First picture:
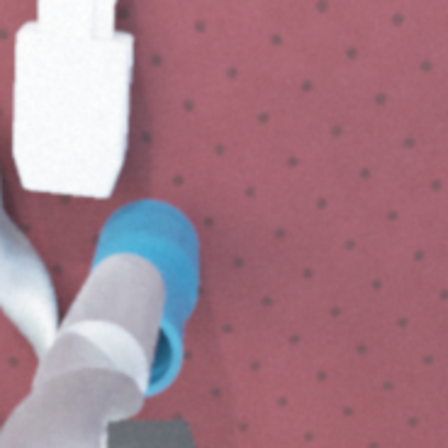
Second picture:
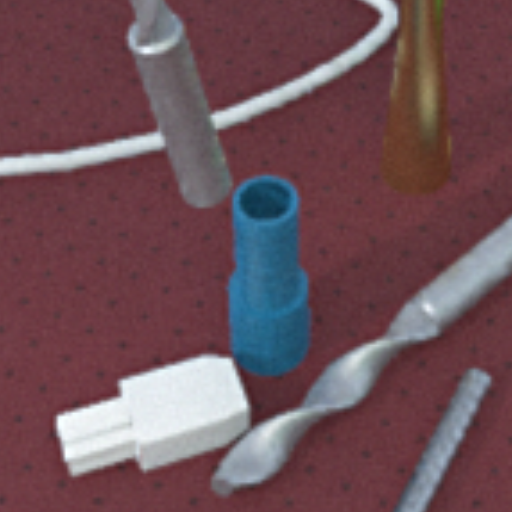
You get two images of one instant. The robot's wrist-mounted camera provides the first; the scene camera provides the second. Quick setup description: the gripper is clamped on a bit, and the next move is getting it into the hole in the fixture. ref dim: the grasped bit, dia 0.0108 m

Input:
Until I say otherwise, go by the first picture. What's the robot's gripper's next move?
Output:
Tilt the bit's tail end 10° away from the camera, pivoting on its leading end. Move the bit 2 mm right and 13 mm away from the camera. Then push it straight in.
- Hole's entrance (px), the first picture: [134, 353]
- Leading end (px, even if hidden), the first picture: [126, 291]
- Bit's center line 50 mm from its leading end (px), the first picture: [96, 371]
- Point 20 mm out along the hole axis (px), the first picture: [126, 407]
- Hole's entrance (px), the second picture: [265, 200]
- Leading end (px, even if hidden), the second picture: [207, 190]
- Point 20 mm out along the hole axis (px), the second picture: [263, 138]
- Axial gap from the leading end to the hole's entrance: 10 mm
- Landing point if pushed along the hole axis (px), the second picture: [209, 221]
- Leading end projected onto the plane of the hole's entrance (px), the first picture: [130, 268]
